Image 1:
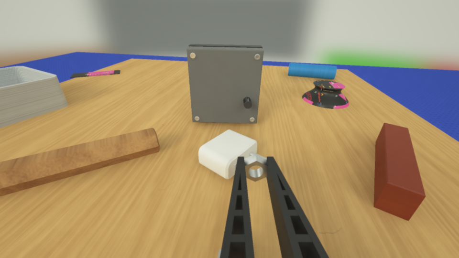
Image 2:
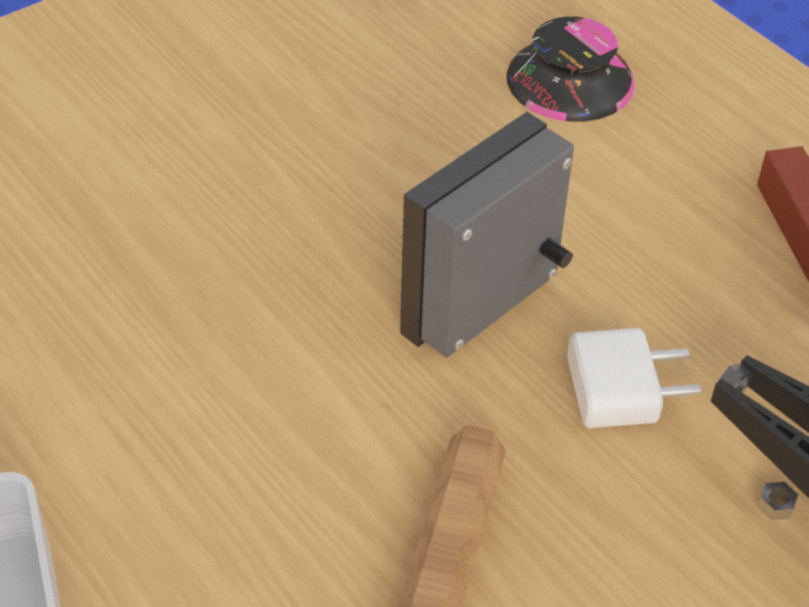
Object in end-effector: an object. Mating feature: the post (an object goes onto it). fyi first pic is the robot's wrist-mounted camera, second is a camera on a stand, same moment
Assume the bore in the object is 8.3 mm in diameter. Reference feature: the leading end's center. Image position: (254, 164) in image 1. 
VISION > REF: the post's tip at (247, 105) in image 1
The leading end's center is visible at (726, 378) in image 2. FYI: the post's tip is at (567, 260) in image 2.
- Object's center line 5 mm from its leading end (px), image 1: (255, 169)
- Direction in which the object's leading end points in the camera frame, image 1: [0.01, -0.44, 0.90]
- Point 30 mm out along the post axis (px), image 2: (623, 299)
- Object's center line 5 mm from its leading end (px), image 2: (736, 384)
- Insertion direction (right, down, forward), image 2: [-0.71, -0.53, 0.47]
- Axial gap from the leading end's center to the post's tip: 83.0 mm
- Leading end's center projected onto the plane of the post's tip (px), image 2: (563, 265)
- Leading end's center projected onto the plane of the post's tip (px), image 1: (245, 106)
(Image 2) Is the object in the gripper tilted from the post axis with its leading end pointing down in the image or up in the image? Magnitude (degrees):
Down, 1°
